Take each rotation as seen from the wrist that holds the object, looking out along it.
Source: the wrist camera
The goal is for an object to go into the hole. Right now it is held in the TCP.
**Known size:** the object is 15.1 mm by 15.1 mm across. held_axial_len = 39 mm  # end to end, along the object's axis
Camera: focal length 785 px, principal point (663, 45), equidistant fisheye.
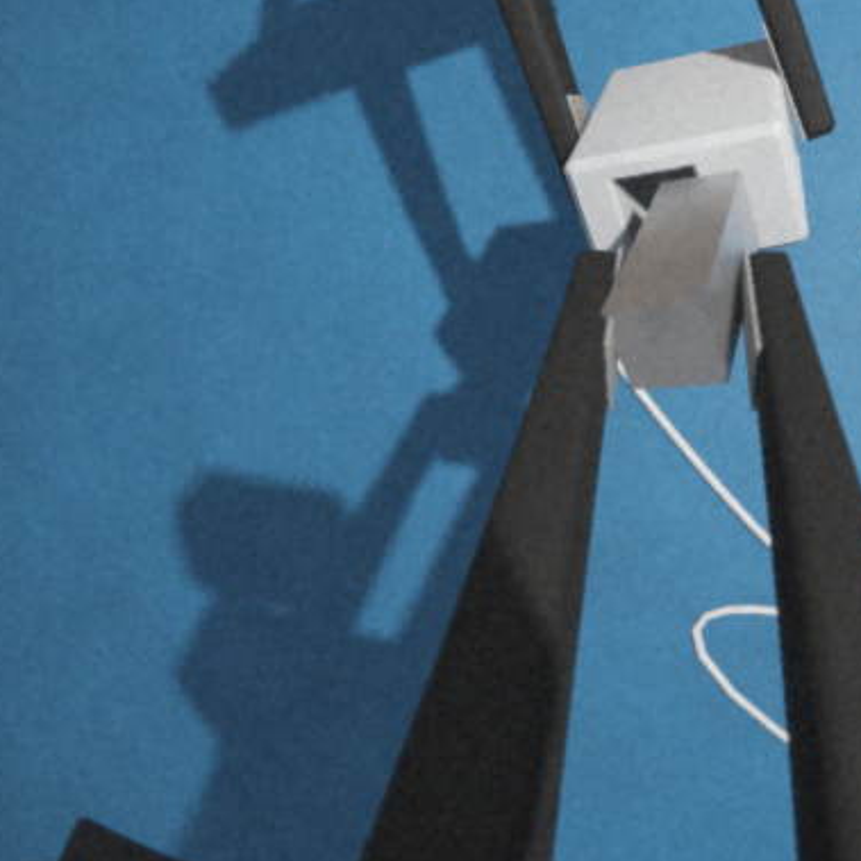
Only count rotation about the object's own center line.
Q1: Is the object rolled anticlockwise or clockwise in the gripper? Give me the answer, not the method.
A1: Anticlockwise

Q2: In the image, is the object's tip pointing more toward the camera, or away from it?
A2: Away

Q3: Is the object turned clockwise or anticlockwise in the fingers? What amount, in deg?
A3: Anticlockwise, 16°
